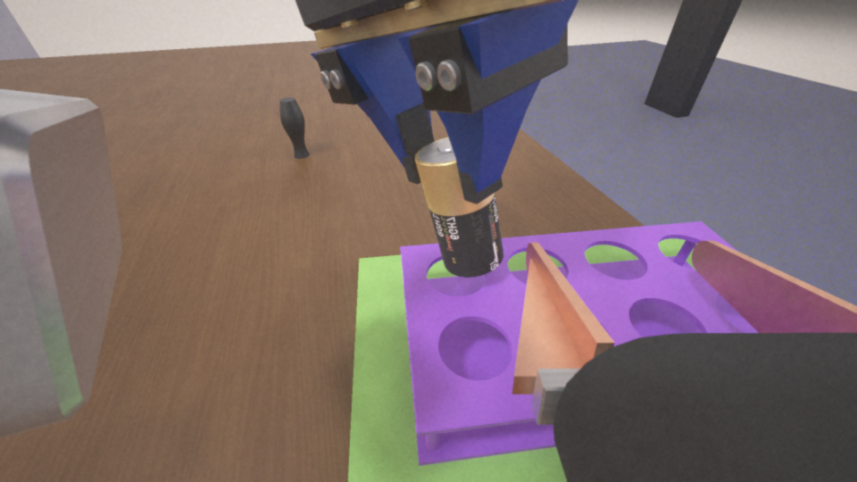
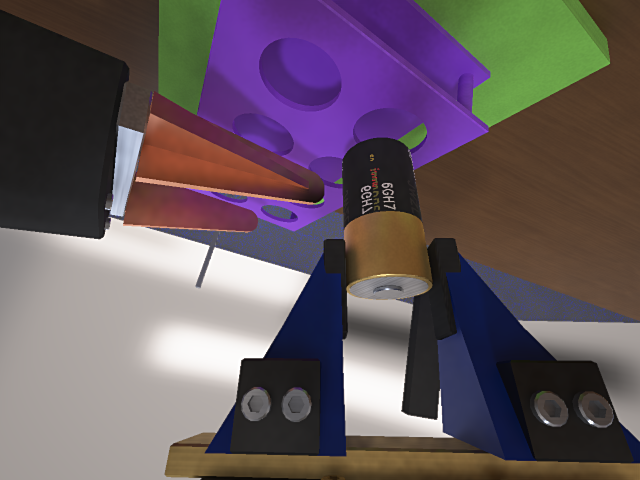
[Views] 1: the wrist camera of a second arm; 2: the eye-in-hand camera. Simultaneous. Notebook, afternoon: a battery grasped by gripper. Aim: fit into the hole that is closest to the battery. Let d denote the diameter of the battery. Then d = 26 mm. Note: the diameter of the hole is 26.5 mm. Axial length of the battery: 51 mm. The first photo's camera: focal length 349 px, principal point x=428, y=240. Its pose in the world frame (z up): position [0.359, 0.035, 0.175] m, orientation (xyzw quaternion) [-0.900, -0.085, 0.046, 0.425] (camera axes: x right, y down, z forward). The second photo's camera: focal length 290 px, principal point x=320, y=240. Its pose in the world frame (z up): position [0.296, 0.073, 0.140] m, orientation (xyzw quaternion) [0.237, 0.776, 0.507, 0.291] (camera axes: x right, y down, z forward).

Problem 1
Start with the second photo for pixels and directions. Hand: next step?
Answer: Tilt the battery's back end 12° to the left and 7° further from the camera, pivoting on its tip. Shift the battery 3 mm to the right and 7 mm nearer to the camera. Then slide it straight in.
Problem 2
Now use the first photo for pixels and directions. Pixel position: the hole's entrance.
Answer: x=456, y=273
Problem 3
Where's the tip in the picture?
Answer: x=473, y=257
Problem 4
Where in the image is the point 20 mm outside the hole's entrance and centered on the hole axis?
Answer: x=458, y=238
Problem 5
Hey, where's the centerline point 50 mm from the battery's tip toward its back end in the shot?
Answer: x=450, y=148
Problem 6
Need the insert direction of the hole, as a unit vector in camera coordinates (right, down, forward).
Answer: [0.01, 0.77, 0.64]
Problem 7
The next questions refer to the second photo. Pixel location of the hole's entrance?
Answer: x=388, y=135
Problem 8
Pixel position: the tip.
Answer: x=375, y=162
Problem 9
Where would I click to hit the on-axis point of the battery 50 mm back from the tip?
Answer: x=388, y=289
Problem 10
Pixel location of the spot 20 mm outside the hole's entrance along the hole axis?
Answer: x=380, y=182
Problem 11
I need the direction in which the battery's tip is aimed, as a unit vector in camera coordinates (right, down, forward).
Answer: [0.01, -0.90, 0.45]
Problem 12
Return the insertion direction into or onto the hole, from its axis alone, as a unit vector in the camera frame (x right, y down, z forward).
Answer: [0.21, -0.92, 0.32]
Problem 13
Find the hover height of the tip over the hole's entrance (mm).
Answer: 7 mm
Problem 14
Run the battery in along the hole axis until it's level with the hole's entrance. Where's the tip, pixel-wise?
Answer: x=378, y=146
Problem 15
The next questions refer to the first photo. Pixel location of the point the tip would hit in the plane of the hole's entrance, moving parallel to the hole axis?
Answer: x=472, y=269
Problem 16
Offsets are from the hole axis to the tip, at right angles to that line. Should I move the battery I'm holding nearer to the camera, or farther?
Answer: I should move it nearer.
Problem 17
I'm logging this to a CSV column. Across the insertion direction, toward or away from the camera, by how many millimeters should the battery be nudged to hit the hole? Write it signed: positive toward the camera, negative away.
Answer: 3
